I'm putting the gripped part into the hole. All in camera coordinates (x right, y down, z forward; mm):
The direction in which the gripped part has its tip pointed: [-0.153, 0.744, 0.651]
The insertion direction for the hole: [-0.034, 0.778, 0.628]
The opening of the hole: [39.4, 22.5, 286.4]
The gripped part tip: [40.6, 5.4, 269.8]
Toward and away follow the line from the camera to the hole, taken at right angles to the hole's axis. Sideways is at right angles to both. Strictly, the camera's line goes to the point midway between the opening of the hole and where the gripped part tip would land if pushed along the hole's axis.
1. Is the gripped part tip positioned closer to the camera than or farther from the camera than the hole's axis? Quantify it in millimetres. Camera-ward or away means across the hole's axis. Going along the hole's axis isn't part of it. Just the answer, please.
Closer, 1.9 mm

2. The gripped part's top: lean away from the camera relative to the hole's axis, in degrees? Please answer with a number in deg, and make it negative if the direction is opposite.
-1

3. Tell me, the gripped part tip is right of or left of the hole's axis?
Right

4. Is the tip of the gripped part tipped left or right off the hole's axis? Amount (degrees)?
Left, 7 deg
